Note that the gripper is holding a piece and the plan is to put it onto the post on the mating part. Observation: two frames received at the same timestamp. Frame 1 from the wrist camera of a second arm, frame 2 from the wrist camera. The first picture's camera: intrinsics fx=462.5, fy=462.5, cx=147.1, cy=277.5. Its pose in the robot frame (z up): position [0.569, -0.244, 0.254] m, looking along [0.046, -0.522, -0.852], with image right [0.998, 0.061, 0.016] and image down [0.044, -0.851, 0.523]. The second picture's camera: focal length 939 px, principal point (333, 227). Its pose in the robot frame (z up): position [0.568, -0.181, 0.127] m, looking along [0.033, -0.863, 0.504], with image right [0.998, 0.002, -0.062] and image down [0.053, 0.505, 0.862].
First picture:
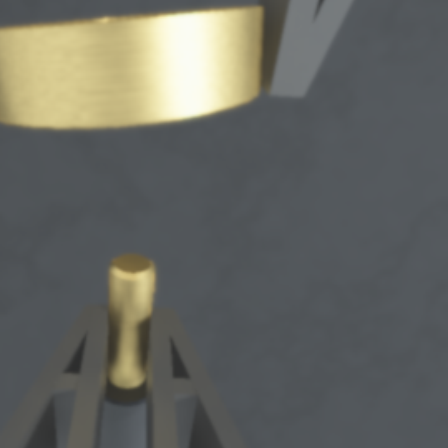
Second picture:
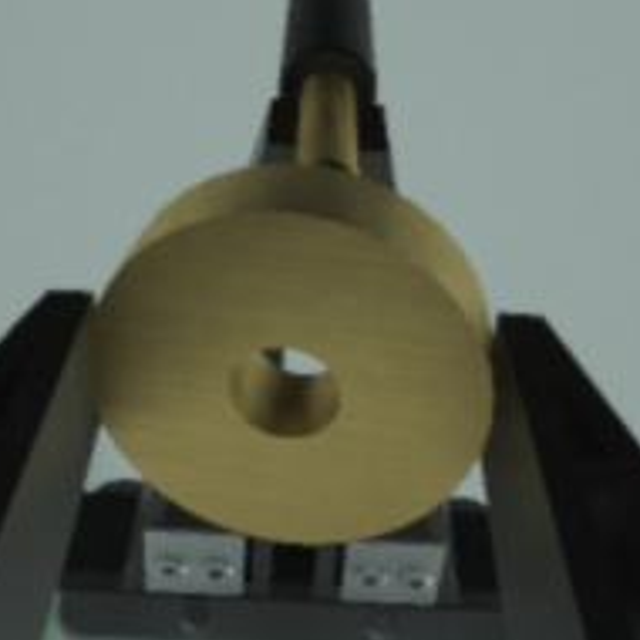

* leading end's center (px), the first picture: (125, 98)
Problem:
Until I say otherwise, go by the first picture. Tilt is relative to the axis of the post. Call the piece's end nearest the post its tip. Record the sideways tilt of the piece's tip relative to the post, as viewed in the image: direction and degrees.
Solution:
Right, 8°
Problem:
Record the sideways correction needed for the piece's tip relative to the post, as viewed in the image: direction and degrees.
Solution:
Left, 8°
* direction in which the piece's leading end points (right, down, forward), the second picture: [0.13, -0.47, 0.87]
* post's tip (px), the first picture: (132, 263)
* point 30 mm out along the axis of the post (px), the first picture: (141, 84)
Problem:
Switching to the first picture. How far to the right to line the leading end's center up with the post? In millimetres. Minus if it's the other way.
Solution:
2.2
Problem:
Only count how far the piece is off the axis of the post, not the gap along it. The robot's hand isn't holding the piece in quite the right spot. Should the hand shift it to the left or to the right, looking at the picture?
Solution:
It should shift it to the right.
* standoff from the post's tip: 28.1 mm
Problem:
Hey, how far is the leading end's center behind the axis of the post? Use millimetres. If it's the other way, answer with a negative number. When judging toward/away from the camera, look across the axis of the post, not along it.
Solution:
-0.1
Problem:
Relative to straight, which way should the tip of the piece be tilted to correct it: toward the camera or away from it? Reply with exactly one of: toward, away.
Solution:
away
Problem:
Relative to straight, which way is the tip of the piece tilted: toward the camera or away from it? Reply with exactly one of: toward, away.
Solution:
toward
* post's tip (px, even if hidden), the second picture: (326, 190)
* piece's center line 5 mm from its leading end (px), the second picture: (293, 362)
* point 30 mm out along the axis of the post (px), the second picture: (324, 345)
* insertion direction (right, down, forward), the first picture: [-0.06, 0.83, 0.56]
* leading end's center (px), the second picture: (302, 332)
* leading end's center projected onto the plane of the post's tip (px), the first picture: (119, 263)
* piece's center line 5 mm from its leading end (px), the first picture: (121, 59)
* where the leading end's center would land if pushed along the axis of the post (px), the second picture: (308, 190)
